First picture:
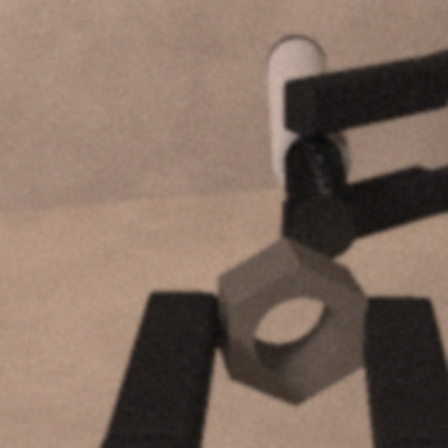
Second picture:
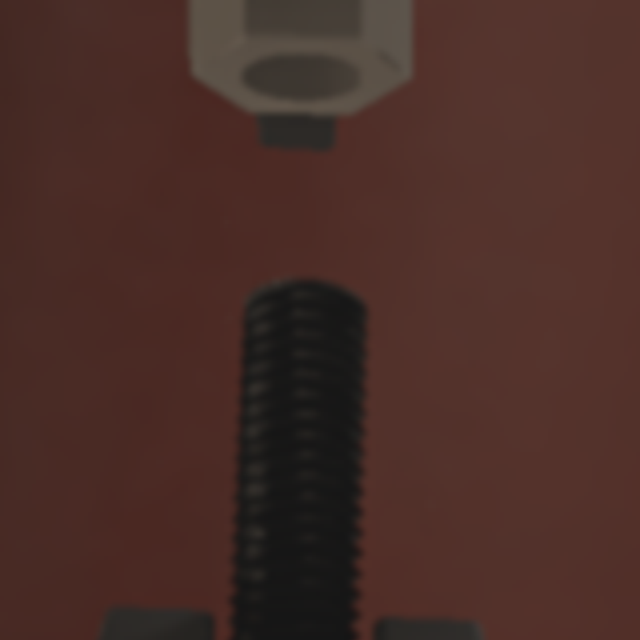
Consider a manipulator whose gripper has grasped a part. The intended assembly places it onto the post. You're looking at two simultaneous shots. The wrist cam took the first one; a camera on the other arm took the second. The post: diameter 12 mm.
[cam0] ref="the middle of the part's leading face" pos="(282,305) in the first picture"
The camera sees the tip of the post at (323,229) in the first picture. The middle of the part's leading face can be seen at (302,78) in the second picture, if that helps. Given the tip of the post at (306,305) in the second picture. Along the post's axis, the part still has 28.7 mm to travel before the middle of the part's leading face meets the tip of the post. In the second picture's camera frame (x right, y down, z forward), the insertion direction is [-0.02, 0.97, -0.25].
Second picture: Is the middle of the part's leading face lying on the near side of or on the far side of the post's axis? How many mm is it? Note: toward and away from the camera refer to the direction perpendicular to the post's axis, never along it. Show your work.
The second picture: leading end at (302,78), post at (306,305)
The first picture: leading end at (282,305), post at (323,229)
Let g be the gap along the axis, d the offset away from the second picture's camera, and s the offset to the right in the second picture
s ≈ -1.2 mm
In the second picture it looks 22.3 mm out along the axis: 0.9 g - 0.44 d = 22.3
In the first picture it looks -7.7 mm across the axis (right is positive): -0.98 d + 0.18 s = -7.7
Solving: g = 28.5 mm, d = 7.6 mm
Answer: Far side, 7.6 mm
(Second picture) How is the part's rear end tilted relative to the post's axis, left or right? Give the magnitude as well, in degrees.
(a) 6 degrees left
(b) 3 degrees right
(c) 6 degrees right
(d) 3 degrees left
d
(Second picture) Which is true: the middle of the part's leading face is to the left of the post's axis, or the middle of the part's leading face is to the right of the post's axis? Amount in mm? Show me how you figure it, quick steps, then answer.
Leading end at (302,78), post at (306,305)
Gap along the axis ≈ 28.7 mm
Pushed straight on, it lands at (292,340)
Its miss has a component of 12.5 px left
Scale that way ≈ 10.62 px/mm
Offset = 12.5 / 10.62 = 1.2 mm
Answer: Left, 1.2 mm
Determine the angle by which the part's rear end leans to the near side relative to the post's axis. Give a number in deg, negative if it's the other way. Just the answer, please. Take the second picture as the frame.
11
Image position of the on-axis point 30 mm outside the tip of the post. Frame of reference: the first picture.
(335,302)
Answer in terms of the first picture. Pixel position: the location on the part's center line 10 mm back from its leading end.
(298,337)
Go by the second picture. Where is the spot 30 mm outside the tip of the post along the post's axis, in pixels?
(316,21)
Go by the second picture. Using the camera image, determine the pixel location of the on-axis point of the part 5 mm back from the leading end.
(301,29)
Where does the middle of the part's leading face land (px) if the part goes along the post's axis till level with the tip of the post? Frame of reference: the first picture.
(278,235)
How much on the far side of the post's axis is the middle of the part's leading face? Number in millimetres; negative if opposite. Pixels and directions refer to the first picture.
0.2
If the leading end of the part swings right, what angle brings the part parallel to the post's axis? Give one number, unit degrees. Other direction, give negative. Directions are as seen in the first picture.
11
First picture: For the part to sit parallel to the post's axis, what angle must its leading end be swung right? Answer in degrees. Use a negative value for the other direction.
11
